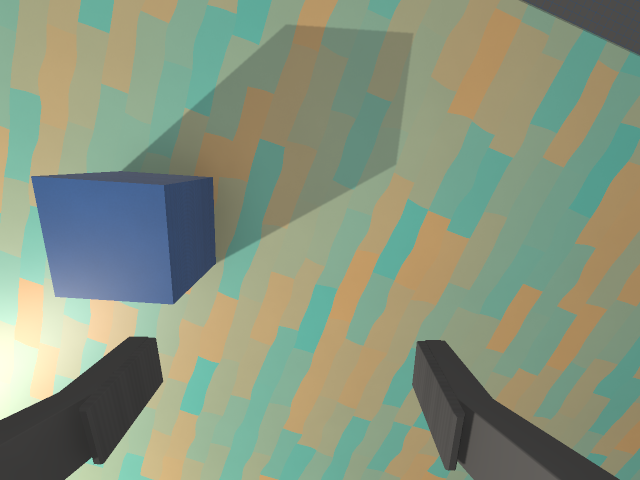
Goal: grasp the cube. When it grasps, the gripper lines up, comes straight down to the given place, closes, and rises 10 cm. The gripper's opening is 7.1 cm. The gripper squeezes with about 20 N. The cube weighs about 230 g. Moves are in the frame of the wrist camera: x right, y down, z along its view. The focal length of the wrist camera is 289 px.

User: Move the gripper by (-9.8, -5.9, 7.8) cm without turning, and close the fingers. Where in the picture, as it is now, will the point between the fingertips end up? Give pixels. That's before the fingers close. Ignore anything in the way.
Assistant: (126, 195)

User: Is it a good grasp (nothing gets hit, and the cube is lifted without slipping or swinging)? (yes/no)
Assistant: yes

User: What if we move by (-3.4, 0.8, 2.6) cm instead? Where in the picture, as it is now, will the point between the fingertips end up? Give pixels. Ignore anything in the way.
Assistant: (201, 352)

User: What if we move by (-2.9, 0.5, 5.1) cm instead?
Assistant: (236, 324)
